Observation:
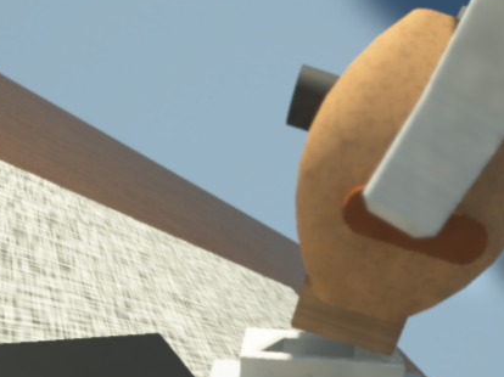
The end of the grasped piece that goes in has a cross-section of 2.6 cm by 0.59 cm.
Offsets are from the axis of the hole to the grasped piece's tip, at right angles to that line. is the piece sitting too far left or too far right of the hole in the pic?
too far right

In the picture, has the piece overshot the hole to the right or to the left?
It has overshot to the right.

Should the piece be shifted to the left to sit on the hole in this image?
Yes

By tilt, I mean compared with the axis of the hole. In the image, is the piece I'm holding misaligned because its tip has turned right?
No

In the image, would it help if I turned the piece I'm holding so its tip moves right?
Yes

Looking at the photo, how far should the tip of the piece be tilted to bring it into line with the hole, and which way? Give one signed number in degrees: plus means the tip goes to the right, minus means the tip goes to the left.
12.1°

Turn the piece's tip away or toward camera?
away

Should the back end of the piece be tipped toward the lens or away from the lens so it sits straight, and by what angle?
Toward the lens, 3.9°

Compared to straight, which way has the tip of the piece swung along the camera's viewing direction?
Toward the camera
